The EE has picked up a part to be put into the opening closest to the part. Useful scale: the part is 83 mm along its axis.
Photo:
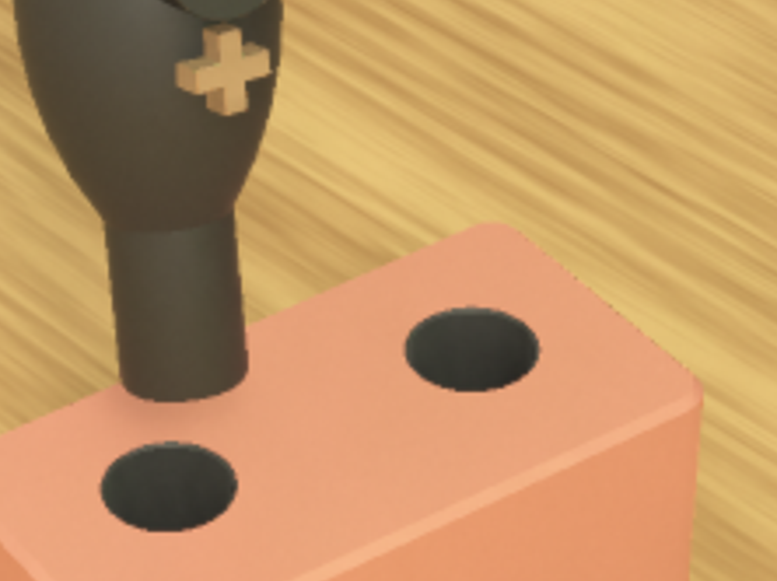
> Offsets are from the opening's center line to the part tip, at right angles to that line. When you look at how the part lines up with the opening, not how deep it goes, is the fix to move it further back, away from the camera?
No
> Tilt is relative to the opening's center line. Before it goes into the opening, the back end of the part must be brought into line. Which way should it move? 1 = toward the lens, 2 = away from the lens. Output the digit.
1
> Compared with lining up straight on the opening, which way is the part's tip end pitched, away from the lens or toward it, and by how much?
Toward the lens, 18.2°
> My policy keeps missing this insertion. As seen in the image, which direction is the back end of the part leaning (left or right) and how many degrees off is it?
Left, 3.1 degrees
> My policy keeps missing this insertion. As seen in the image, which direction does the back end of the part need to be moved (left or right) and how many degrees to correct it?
Right, 3.1 degrees
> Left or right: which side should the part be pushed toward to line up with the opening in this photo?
left
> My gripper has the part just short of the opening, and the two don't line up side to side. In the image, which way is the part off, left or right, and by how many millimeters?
Right, 1.5 mm
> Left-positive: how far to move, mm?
1.5 mm
